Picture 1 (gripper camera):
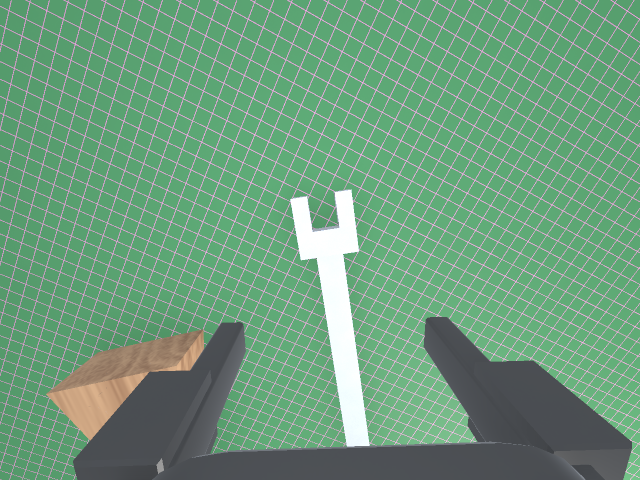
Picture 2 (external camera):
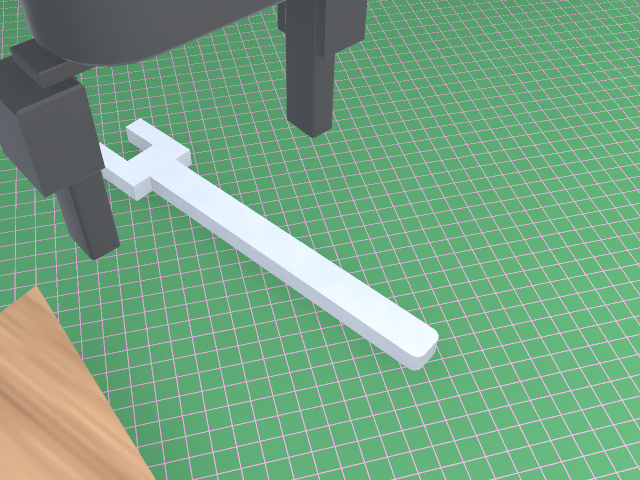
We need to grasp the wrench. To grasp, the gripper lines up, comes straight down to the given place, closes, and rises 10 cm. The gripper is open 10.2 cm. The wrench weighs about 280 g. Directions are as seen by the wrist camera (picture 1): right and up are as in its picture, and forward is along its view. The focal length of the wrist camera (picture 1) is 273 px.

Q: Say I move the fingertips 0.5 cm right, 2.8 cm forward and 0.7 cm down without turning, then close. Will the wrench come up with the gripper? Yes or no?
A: Yes

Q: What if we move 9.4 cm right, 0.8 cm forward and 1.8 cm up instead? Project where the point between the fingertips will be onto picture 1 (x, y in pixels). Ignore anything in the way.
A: (489, 299)

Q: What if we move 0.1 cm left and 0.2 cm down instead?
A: (332, 337)
